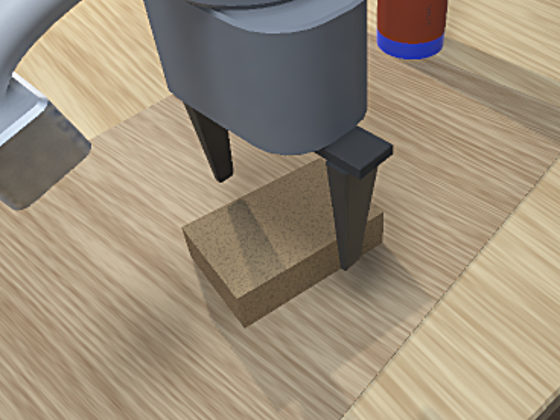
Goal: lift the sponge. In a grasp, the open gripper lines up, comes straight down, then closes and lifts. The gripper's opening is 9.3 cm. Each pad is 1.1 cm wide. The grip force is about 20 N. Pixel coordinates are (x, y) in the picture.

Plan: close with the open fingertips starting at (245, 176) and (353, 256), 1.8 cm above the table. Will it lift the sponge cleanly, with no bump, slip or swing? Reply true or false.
true
